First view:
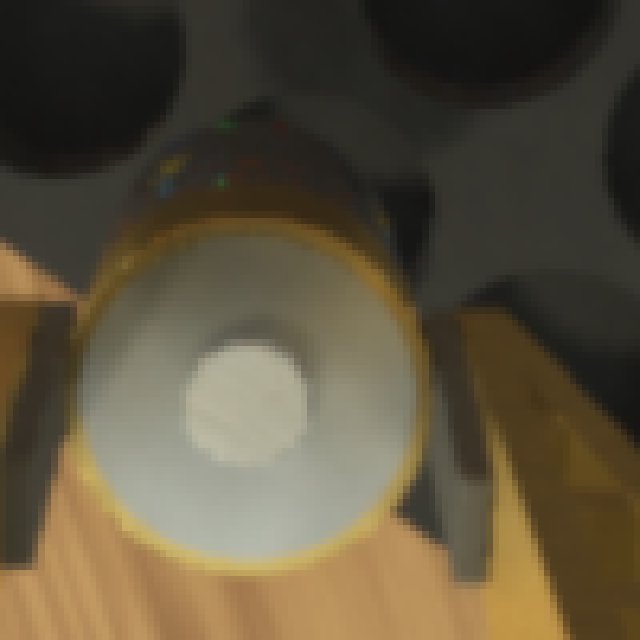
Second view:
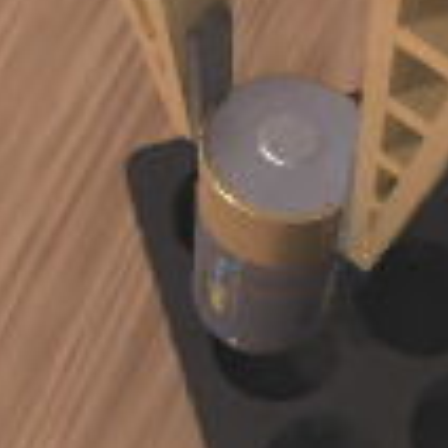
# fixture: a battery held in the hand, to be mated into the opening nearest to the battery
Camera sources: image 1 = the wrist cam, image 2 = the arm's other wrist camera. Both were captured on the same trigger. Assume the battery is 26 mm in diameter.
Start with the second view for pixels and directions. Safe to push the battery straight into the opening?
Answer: No. Swing the battery's back end 4.3 deg left, pivoting on its leading end. Shift the battery 3.1 mm right and 2.8 mm closer to the camera. Then push it straight in.

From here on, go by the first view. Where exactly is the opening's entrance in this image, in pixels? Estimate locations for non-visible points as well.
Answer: [304, 223]

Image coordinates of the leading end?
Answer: [251, 257]

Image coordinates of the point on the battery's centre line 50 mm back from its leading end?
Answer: [247, 400]

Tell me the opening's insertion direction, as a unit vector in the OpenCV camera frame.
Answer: [0.10, -0.24, 0.97]

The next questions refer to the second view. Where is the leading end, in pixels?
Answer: [262, 289]

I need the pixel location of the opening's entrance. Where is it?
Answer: [278, 338]

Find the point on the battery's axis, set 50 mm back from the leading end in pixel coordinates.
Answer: [288, 142]

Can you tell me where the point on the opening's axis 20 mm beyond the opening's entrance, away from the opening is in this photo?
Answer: [279, 295]

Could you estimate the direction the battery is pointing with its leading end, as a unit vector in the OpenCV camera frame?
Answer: [-0.09, 0.50, 0.86]

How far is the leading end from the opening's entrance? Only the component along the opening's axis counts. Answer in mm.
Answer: 16.5 mm

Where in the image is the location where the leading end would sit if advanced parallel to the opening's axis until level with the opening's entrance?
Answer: [262, 325]

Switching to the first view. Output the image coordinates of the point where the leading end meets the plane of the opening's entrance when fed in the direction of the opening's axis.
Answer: [262, 218]

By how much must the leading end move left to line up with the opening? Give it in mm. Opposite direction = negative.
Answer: -4.1

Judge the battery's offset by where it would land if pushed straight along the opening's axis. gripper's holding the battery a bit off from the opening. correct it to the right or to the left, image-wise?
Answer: to the right
